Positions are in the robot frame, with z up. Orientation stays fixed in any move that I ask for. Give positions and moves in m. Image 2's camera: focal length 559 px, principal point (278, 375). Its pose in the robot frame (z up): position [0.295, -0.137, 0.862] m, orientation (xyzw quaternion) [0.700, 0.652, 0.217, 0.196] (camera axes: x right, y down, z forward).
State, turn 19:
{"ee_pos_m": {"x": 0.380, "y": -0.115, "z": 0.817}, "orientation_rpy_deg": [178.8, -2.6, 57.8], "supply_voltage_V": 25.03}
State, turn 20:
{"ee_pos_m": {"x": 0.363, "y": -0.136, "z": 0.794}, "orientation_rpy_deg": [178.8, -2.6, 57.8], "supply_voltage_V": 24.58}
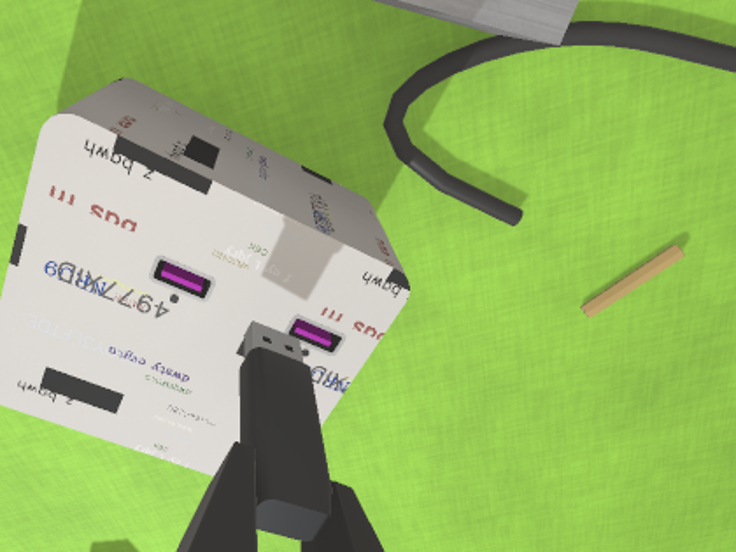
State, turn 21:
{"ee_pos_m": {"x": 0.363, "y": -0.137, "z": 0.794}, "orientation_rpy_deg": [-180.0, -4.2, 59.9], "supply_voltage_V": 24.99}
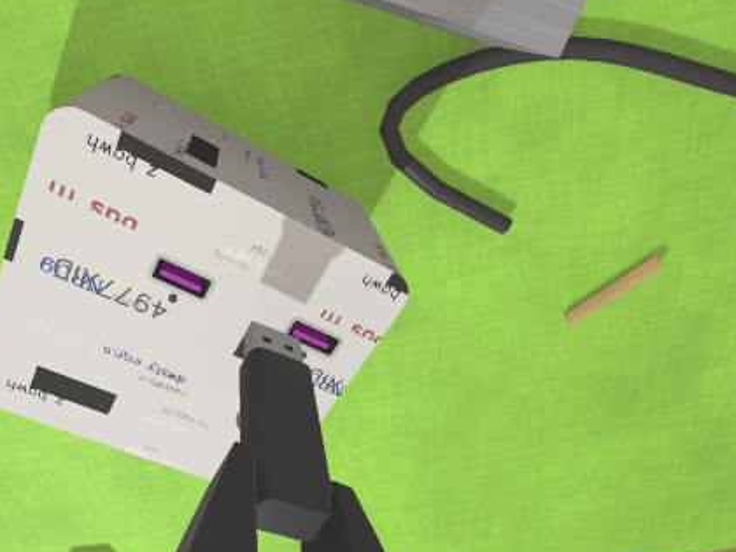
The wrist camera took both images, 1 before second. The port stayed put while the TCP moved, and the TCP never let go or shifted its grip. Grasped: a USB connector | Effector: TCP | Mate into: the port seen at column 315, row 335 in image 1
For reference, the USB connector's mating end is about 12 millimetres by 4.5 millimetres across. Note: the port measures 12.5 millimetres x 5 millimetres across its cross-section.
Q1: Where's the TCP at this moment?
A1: {"x": 0.363, "y": -0.137, "z": 0.794}
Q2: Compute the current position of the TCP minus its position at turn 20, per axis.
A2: {"x": 0.000, "y": -0.001, "z": 0.000}
